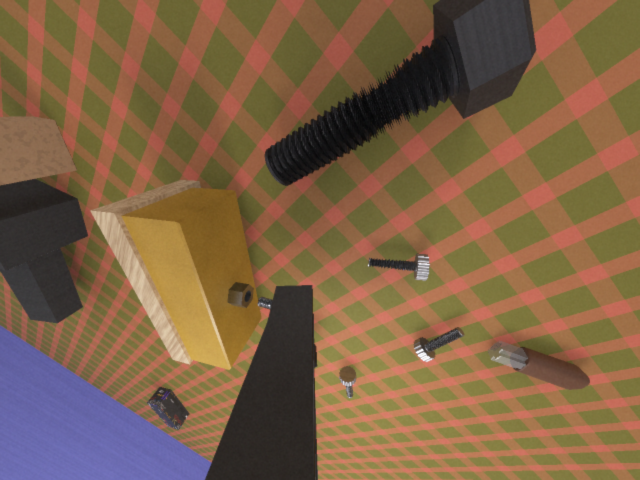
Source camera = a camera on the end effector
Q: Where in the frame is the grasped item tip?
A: (260, 301)

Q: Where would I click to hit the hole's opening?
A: (247, 296)

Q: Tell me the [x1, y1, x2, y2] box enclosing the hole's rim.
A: [244, 290, 251, 302]

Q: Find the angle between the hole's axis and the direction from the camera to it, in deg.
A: 61.8 degrees

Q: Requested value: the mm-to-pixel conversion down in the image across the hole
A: 1.7

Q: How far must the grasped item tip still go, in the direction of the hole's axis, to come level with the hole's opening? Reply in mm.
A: 9.7 mm

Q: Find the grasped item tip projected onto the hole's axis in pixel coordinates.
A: (262, 298)

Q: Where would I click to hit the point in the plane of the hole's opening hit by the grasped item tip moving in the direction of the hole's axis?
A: (246, 298)

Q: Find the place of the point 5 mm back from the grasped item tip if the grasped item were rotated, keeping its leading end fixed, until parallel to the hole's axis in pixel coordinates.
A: (268, 302)

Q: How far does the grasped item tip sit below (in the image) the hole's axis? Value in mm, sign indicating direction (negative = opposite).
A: 1.6

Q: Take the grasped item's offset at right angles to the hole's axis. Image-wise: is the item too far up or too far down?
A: Too far down

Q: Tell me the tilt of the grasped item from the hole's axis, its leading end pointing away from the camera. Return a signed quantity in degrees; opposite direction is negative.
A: 5.4

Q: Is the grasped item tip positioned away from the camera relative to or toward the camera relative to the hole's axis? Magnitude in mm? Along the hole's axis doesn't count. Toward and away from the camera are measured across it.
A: toward, 1.3 mm
